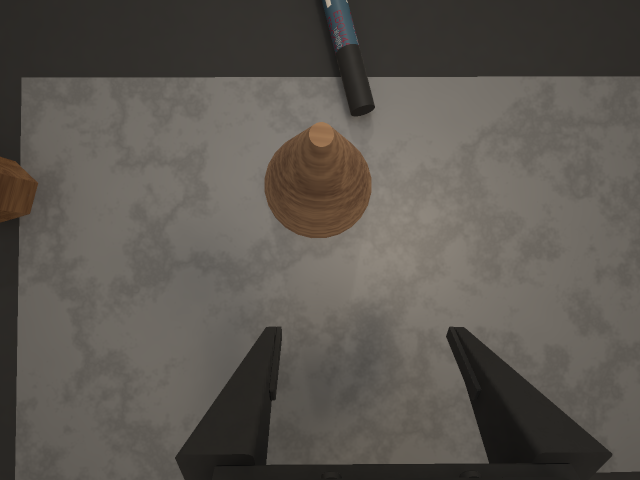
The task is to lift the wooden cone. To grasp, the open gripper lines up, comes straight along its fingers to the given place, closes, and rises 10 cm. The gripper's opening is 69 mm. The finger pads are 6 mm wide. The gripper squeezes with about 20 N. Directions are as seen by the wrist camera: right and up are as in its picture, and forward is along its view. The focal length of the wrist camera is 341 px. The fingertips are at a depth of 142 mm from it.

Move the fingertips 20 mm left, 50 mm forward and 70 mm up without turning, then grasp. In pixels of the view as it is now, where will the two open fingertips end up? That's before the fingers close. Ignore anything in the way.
[256, 182] and [378, 183]

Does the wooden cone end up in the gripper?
Yes.

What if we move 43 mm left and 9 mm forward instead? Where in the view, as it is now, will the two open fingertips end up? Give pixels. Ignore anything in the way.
[187, 325] and [343, 325]

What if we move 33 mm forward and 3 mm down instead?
[289, 320] and [423, 320]
